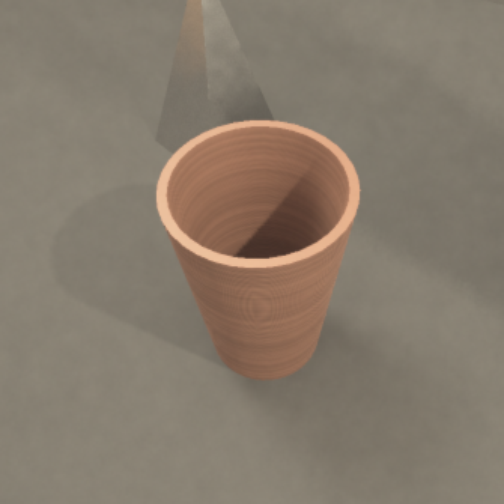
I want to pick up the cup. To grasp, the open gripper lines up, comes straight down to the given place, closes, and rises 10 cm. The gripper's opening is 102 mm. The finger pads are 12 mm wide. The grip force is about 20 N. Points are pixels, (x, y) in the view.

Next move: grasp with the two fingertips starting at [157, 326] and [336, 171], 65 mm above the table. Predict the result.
It's held firmly, and lifts cleanly.
